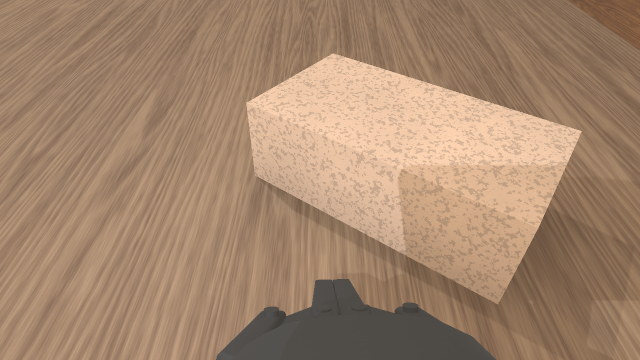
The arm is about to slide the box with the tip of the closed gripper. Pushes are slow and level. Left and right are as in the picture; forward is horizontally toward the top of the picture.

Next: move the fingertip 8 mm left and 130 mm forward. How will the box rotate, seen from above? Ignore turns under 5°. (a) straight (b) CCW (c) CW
c
